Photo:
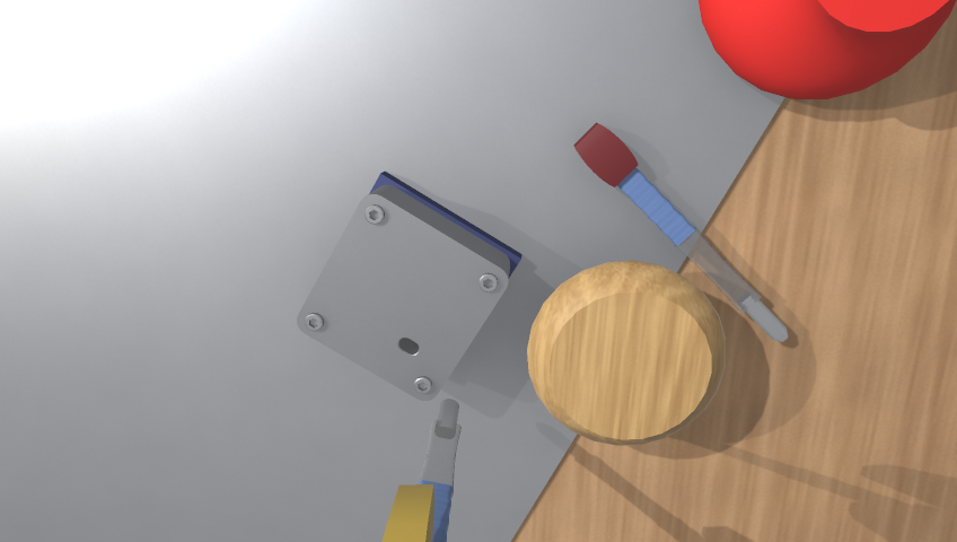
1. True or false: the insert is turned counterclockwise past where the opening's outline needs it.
True

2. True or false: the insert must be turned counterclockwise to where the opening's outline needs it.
False

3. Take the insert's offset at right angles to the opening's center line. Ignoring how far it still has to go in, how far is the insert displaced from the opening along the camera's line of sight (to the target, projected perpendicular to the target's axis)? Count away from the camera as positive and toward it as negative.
+8.6 mm

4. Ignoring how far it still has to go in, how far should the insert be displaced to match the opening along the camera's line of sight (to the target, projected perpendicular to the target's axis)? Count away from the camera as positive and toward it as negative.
-8.6 mm

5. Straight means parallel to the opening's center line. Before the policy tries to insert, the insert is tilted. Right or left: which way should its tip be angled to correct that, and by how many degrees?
Right, 2 degrees

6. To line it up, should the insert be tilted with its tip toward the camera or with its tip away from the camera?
Tilt it 3° with its tip toward the camera.

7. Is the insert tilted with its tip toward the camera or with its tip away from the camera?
It's tilted 3° with its tip away from the camera.

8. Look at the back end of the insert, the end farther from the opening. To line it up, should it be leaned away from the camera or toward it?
Away

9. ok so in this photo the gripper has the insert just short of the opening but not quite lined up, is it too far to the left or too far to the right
too far to the right

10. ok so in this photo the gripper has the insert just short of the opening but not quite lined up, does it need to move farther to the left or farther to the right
farther to the left
